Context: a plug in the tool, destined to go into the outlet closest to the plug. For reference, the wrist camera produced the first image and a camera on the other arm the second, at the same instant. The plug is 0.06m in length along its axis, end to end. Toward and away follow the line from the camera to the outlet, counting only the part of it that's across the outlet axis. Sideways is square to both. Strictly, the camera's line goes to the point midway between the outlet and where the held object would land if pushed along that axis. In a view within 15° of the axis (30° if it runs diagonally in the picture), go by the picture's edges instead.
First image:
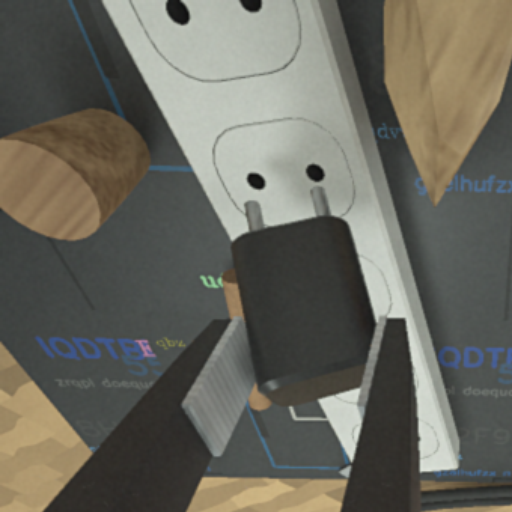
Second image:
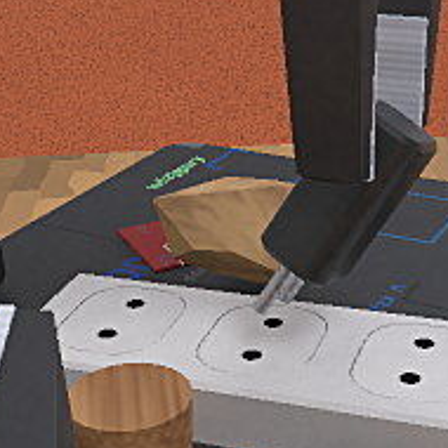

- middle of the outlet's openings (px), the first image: (285, 177)
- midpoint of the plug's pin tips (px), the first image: (284, 196)
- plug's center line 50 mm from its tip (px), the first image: (320, 350)
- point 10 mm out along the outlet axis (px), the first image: (275, 191)
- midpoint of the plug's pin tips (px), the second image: (271, 305)
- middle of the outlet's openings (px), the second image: (262, 338)
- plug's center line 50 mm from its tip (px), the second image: (376, 154)
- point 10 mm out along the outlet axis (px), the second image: (261, 306)
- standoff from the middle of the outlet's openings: 0.98 cm
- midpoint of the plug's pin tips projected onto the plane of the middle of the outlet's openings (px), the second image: (271, 336)
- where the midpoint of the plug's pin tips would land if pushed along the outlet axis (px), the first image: (294, 182)
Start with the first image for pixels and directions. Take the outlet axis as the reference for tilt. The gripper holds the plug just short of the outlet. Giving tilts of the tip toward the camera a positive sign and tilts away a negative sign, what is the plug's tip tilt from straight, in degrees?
+10°
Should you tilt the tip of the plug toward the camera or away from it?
away
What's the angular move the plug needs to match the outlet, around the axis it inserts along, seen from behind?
7 degrees counterclockwise
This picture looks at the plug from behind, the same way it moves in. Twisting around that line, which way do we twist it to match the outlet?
Counterclockwise.
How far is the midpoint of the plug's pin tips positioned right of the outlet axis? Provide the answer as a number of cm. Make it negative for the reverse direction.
0.28
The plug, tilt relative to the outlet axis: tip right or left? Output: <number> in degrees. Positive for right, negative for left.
-33
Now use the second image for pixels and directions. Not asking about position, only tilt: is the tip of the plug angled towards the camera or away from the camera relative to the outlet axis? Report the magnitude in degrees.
towards, 4°
